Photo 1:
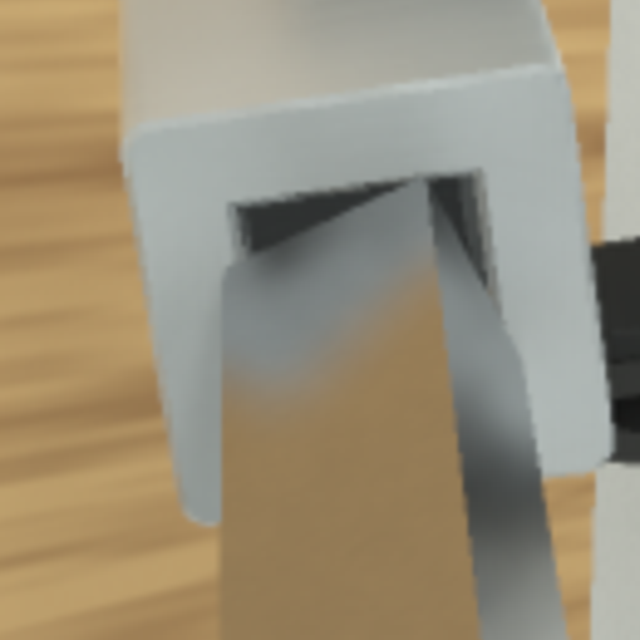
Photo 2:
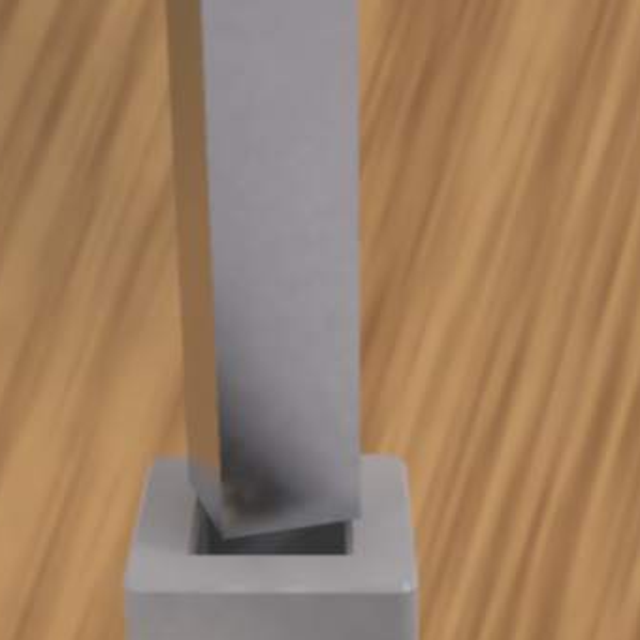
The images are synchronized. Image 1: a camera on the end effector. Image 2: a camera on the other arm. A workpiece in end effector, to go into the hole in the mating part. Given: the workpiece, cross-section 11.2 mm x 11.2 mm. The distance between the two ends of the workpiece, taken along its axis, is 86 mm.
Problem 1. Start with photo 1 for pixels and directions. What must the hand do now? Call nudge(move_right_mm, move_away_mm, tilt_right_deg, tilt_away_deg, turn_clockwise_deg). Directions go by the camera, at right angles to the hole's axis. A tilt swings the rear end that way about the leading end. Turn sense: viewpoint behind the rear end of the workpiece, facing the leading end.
nudge(0.0, 0.0, 2, 0, 18)
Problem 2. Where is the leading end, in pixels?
x=373, y=315
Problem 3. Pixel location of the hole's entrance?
x=370, y=303
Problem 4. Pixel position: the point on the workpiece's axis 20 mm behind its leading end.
x=386, y=488
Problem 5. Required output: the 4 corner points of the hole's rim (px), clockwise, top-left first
x=236, y=211, x=474, y=176, x=502, y=393, x=270, y=426
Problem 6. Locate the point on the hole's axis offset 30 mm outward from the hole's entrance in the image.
x=415, y=571
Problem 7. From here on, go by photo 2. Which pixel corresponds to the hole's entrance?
x=272, y=515
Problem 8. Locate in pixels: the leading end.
x=271, y=498
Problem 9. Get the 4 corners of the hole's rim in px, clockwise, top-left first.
x=204, y=481, x=344, y=481, x=346, y=552, x=194, y=552
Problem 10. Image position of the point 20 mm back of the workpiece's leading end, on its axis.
x=265, y=264
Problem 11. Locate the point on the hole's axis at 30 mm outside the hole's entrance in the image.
x=260, y=160
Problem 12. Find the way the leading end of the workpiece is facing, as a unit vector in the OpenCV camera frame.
[0.05, 0.93, 0.36]
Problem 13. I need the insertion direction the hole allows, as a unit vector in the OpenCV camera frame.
[0.06, 0.92, 0.39]
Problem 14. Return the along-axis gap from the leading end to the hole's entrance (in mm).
1.6
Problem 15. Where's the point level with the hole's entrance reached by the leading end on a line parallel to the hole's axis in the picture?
x=272, y=515
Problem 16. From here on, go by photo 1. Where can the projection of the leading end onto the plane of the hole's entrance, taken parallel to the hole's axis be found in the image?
x=371, y=303
